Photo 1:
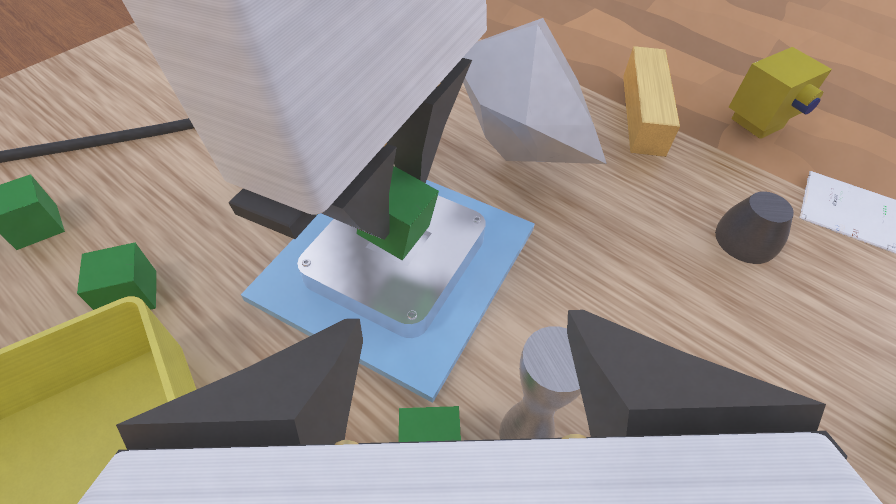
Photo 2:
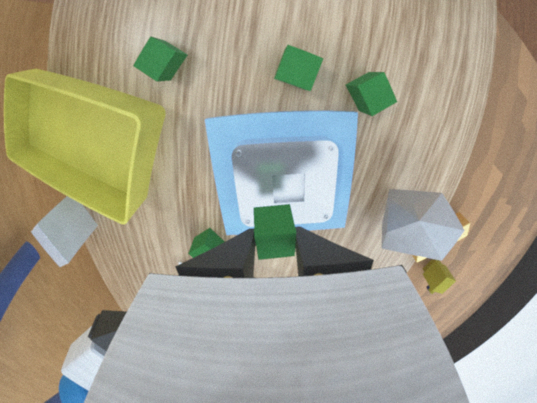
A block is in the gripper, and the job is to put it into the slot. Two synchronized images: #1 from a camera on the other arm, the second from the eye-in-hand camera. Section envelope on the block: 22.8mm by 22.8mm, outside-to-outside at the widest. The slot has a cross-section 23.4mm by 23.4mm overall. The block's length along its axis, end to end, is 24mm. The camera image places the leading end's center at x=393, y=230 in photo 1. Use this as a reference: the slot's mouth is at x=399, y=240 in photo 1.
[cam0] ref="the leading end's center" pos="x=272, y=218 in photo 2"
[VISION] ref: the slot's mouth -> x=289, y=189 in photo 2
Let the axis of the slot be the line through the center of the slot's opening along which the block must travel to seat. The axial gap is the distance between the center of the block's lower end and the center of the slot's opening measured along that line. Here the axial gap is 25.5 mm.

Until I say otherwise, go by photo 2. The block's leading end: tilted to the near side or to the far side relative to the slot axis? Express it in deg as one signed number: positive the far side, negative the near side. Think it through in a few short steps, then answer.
If it were straight, the block would be seen about 36° from end-on
It's seen about 46° from end-on
Its back end leans 46 - 36 = 10° to the far side, so its leading end points to the near side
=> -10

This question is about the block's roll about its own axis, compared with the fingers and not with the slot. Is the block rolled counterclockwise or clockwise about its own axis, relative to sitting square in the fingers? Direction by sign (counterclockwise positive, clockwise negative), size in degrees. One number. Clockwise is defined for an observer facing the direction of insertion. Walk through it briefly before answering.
Across its leading end, its midline runs from x=255, y=219 to x=289, y=216
Square in the fingers, that would run from x=255, y=220 to x=289, y=216
So it's rolled about 1° clockwise
=> -1

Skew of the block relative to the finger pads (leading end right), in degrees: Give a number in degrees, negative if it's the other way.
-5

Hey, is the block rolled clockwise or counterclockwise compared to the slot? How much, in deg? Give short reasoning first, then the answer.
Across its leading end, its midline runs from x=255, y=219 to x=289, y=216
Matched to the slot, that would run from x=255, y=219 to x=289, y=216
So it's rolled about 0°
=> 0°

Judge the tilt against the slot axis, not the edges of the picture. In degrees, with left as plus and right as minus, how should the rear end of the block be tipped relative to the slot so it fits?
+2°

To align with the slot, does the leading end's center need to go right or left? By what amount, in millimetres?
right, 13.7 mm

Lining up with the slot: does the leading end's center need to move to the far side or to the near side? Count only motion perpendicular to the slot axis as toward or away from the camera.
near side

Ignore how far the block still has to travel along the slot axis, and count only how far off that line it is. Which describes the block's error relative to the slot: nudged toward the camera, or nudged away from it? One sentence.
It's nudged away from the camera.
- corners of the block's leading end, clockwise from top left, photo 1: x=385, y=201, x=429, y=226, x=402, y=261, x=356, y=234
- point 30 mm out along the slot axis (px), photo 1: x=395, y=197
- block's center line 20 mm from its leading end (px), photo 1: x=399, y=200
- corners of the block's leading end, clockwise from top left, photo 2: x=253, y=207, x=290, y=203, x=289, y=228, x=256, y=231
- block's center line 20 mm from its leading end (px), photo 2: x=275, y=242
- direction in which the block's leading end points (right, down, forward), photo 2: [-0.08, -0.66, 0.75]
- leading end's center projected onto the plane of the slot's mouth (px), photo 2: x=271, y=198
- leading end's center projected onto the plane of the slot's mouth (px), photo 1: x=397, y=265
